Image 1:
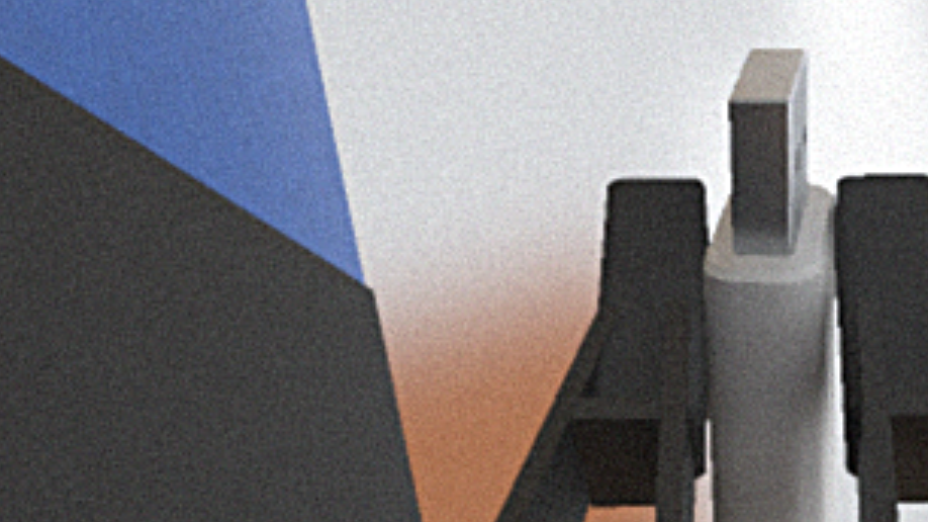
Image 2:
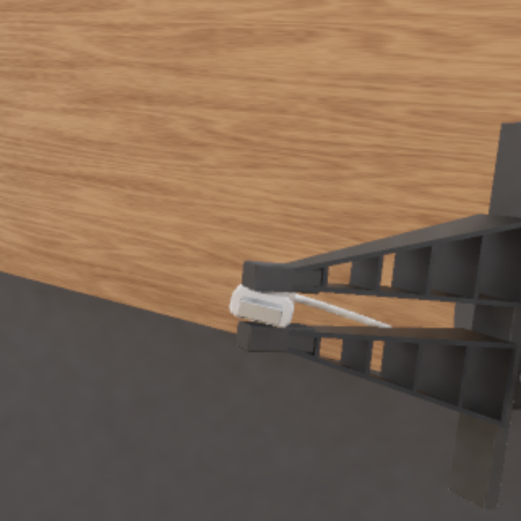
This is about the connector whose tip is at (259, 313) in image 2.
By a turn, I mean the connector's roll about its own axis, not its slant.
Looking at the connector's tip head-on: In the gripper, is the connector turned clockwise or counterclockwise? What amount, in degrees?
Clockwise, 7.1°
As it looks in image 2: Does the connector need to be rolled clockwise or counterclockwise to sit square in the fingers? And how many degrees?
Counterclockwise, 7.1°
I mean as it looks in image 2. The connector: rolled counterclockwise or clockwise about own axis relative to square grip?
Clockwise
